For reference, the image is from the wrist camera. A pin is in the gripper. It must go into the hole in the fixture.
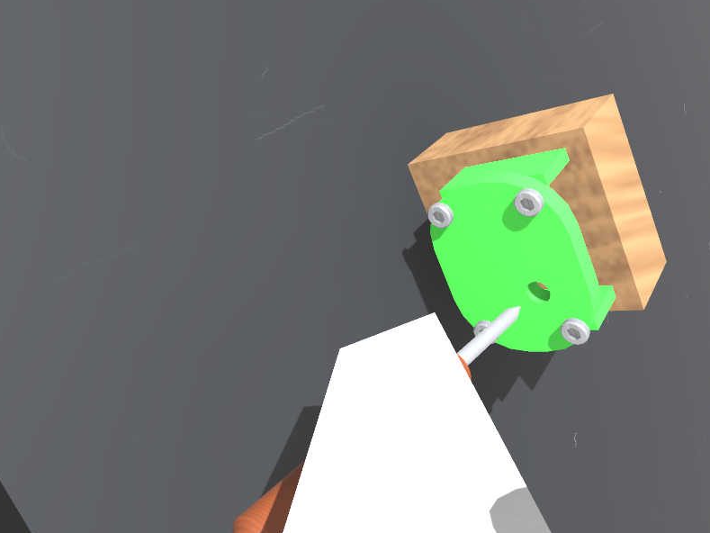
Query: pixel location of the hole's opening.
(538, 292)
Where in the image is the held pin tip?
(519, 306)
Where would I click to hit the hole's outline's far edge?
(532, 300)
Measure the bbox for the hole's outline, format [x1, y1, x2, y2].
[526, 281, 550, 302]
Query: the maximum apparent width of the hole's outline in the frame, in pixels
26 px
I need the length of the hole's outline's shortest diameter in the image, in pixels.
19 px
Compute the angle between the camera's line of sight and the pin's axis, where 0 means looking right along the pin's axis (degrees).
35°
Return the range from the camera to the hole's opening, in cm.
15.7 cm
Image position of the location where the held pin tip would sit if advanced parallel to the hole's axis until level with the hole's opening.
(536, 283)
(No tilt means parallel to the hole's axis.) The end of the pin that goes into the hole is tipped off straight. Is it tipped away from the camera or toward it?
away
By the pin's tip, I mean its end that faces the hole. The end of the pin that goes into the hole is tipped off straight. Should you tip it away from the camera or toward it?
toward
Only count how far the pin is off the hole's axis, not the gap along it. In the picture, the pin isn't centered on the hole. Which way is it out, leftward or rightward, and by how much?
Leftward, 1.4 mm
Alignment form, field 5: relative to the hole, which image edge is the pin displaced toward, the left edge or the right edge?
Left edge
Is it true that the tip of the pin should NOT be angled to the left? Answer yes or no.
no
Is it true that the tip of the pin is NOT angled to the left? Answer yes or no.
yes
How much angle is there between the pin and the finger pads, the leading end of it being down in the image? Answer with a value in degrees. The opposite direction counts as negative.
10
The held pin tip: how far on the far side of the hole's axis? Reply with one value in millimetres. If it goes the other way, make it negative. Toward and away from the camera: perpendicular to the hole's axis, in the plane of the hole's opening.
-1.7
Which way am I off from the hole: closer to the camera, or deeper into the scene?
Closer to the camera.
